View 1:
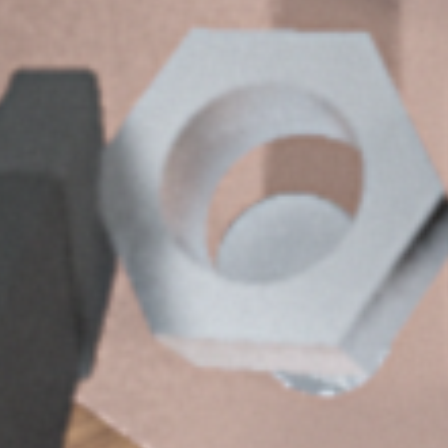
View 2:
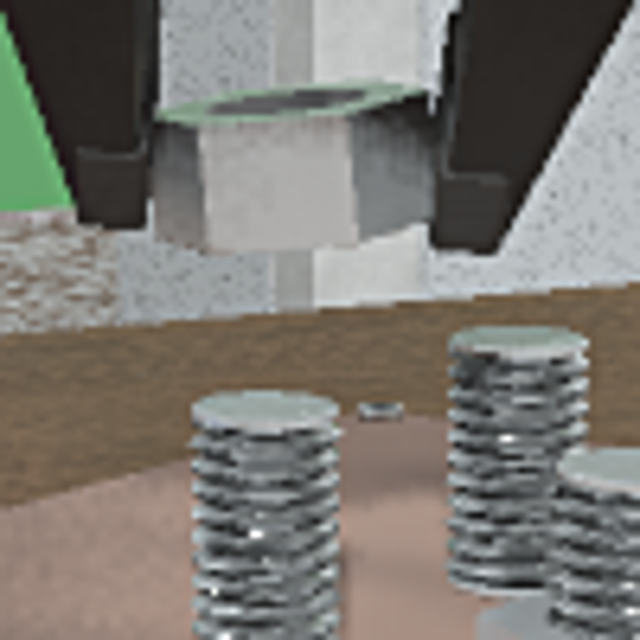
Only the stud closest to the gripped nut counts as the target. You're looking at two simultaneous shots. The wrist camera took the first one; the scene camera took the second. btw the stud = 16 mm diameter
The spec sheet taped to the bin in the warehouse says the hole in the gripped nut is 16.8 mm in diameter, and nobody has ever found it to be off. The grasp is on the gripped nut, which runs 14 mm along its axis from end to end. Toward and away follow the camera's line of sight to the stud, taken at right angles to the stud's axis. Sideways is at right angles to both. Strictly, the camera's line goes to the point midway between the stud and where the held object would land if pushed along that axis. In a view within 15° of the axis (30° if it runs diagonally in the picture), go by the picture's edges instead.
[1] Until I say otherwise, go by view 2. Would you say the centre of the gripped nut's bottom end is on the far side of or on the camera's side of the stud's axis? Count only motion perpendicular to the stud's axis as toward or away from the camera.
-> camera's side

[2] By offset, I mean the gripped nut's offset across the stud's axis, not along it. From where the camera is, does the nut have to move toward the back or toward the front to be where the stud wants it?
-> back

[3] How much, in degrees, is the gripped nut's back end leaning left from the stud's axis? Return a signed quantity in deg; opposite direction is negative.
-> 5.4
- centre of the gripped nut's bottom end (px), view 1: (299, 225)
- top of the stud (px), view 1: (290, 265)
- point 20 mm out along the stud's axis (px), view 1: (260, 209)
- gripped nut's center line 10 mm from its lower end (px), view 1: (272, 193)
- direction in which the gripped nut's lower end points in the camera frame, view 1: [0.16, 0.31, 0.94]
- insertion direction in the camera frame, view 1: [0.07, 0.32, 0.94]
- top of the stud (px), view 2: (265, 405)
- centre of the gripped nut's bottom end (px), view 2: (297, 229)
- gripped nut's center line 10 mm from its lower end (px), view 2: (288, 136)
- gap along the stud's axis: 19 mm
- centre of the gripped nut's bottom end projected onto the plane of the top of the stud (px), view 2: (297, 408)
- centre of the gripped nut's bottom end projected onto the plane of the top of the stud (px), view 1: (324, 278)
